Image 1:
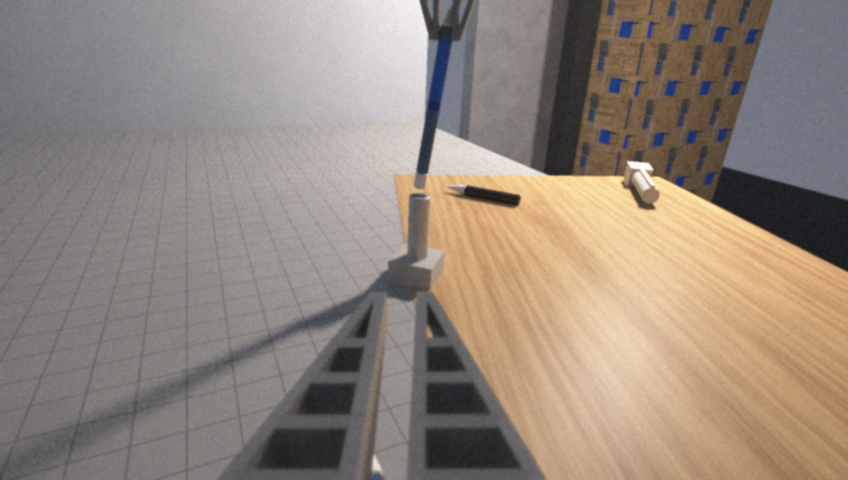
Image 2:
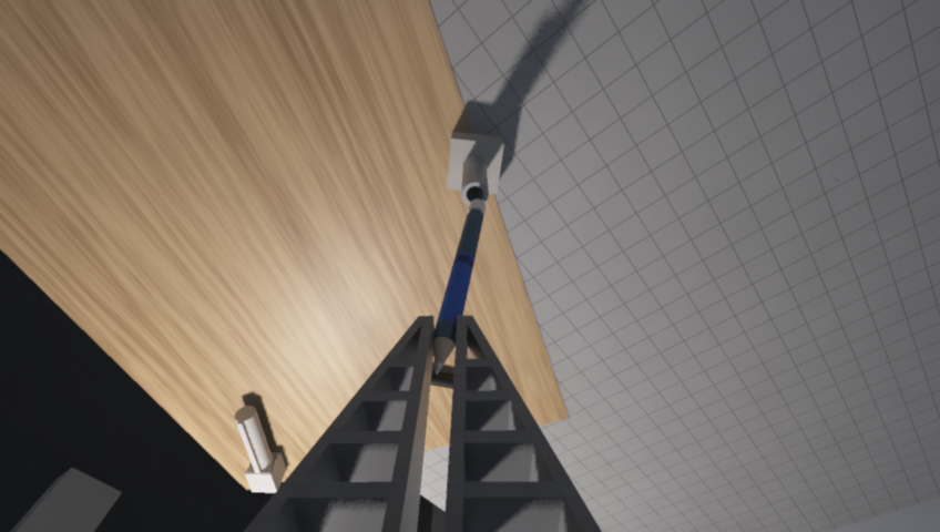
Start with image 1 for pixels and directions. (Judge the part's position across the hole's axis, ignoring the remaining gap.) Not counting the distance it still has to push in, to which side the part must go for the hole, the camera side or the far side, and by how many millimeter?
To the camera side, 4 mm.
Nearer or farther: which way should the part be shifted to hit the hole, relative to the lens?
Nearer
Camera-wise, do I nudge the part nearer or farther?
nearer
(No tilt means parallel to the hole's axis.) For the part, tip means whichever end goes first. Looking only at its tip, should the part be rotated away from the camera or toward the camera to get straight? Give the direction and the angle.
Away from the camera, 2.3°
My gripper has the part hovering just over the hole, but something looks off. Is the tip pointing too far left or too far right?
Too far left.
